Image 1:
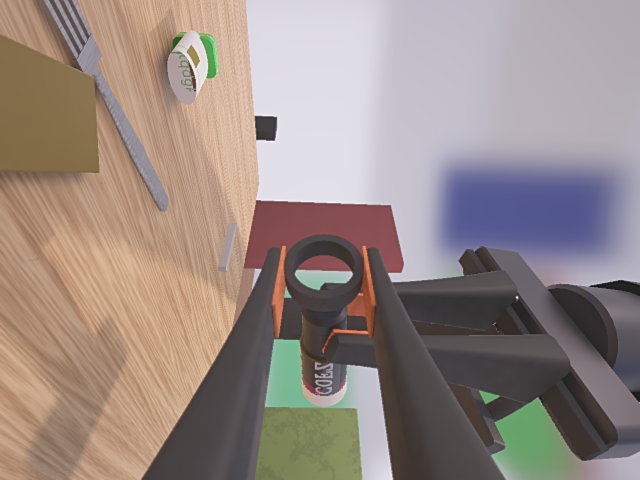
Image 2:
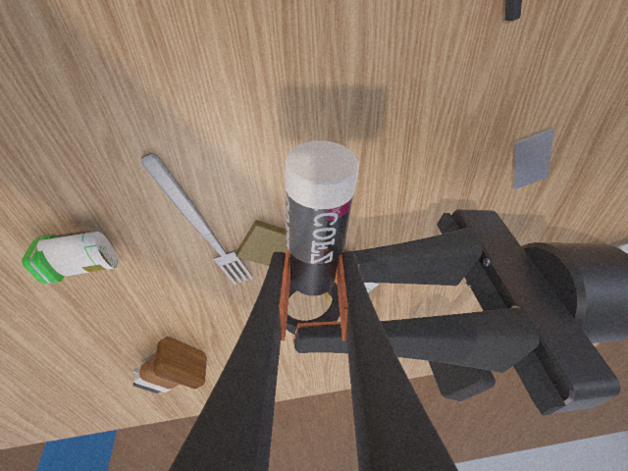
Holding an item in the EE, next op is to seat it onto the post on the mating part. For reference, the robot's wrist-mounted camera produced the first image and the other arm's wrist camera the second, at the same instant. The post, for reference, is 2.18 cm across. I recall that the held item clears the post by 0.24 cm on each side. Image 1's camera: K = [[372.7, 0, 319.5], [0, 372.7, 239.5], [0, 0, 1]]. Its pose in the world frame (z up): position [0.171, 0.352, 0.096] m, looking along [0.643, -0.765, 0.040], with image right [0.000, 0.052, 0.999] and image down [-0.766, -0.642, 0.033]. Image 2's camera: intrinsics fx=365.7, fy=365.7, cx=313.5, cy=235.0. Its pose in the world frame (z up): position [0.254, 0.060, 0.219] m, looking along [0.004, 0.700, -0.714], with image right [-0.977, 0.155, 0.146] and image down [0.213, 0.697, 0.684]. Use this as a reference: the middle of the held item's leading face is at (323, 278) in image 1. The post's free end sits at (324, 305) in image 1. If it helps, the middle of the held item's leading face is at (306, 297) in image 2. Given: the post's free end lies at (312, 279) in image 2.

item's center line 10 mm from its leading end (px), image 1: (323, 264)
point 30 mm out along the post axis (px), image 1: (324, 257)
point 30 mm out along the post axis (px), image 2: (309, 312)
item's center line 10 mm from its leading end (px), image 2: (309, 307)
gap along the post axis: 15.4 mm
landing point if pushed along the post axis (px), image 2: (308, 279)
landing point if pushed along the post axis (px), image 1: (323, 301)
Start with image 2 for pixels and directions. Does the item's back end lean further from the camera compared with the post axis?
yes
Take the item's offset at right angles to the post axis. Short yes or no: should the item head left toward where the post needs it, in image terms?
No
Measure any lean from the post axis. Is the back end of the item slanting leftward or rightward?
It slants rightward.
